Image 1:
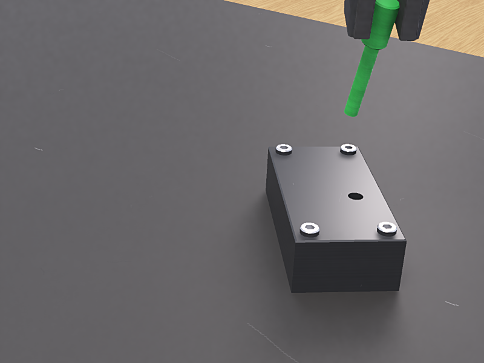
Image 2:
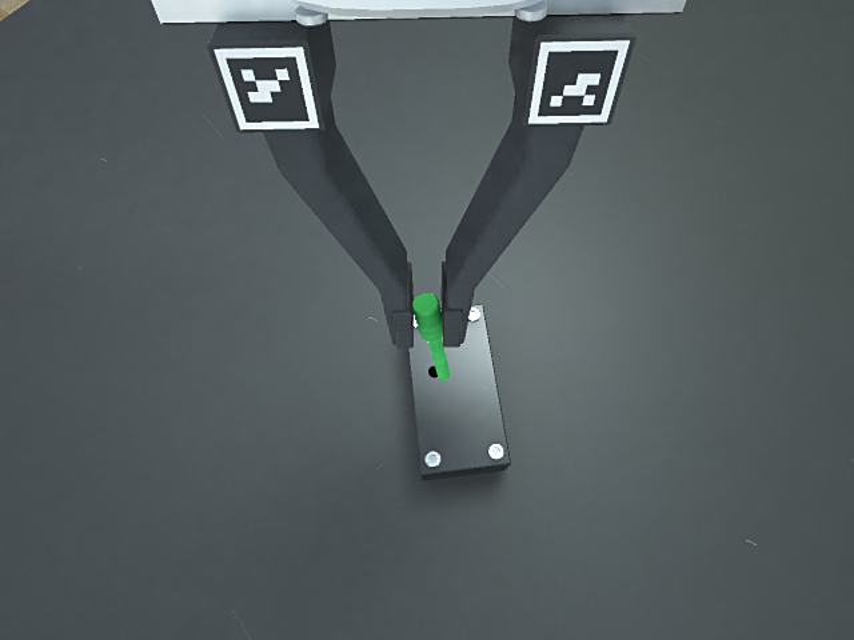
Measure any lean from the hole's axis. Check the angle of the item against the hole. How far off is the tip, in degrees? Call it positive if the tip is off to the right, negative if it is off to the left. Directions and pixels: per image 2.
+8.7°

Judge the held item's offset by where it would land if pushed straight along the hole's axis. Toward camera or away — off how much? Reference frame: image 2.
10.3 mm toward the camera.

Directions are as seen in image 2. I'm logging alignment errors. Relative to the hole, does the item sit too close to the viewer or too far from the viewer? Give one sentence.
It sits too close to the viewer.

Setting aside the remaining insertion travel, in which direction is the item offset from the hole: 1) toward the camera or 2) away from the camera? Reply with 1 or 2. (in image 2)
1

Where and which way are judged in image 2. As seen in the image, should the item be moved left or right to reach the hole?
Left

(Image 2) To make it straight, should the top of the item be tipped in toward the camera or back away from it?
It should be tipped 12.0 degrees in toward the camera.

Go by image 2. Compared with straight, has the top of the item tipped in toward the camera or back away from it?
It has tipped 12.0 degrees back away from the camera.
